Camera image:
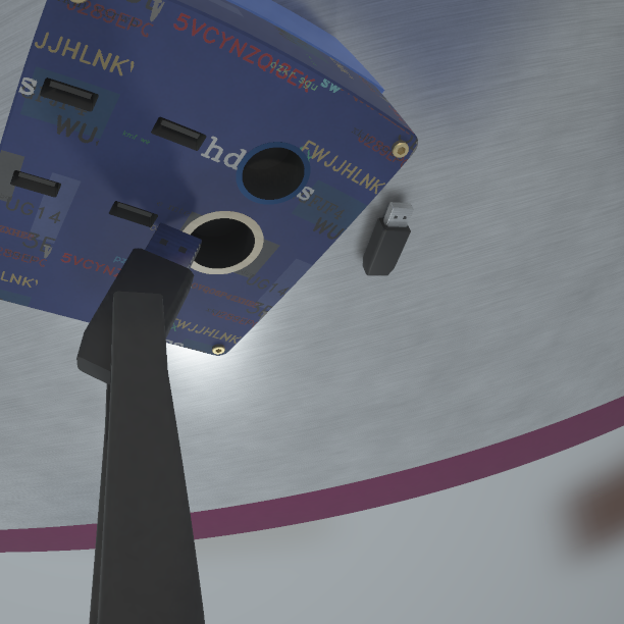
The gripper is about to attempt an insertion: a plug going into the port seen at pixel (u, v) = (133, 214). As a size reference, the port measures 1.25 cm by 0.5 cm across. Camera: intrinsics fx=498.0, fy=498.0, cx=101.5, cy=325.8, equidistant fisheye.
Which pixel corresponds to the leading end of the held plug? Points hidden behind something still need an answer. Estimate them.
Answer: (180, 235)
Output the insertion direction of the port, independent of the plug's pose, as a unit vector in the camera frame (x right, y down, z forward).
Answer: [0.04, -0.79, 0.61]
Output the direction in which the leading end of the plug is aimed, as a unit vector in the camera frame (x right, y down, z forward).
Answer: [0.46, -0.79, 0.41]
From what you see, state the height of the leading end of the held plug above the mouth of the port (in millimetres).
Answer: 3.8 mm
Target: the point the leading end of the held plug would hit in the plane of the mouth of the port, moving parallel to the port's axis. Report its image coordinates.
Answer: (179, 226)
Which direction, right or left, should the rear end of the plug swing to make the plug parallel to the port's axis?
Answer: Right
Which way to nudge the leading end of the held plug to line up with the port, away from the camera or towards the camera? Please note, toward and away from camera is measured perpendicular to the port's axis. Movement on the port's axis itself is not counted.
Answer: Towards
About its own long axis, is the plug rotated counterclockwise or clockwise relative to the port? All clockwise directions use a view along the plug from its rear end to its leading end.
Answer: Counterclockwise
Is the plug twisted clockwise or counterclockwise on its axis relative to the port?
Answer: Counterclockwise
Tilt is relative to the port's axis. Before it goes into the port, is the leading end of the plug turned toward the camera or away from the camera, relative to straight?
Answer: toward
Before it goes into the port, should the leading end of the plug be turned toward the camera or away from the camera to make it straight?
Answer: away
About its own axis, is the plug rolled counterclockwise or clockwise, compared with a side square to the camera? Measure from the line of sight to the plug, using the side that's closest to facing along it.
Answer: Counterclockwise
